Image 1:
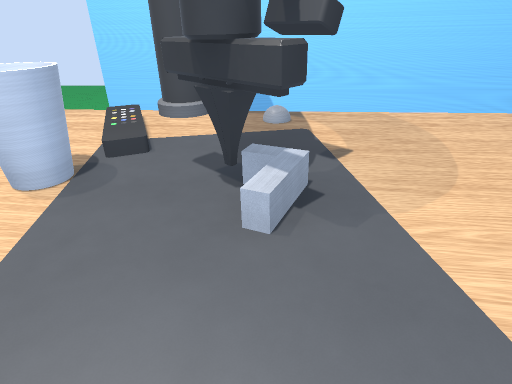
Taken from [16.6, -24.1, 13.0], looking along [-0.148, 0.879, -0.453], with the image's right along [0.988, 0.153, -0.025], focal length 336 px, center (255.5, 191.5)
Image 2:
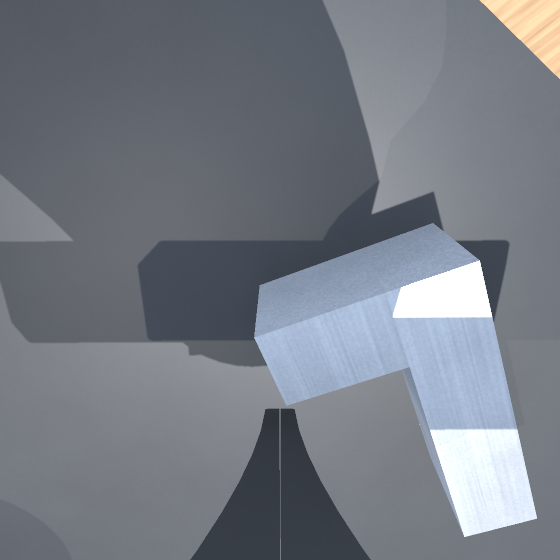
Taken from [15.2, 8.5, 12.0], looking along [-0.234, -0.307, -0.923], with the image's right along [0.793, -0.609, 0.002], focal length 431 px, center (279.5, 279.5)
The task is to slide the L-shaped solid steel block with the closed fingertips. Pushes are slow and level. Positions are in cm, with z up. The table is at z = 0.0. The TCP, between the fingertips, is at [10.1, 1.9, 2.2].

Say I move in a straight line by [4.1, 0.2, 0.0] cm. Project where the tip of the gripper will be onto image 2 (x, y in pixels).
[398, 334]

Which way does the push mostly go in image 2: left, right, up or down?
right

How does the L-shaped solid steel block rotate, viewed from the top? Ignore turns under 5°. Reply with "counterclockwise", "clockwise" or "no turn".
clockwise

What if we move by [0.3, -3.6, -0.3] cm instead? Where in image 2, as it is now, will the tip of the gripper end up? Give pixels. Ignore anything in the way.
[357, 476]

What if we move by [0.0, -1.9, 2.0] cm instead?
[325, 516]

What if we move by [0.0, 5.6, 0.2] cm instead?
[137, 274]

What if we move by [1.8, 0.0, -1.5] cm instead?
[327, 353]

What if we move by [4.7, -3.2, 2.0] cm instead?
[519, 461]
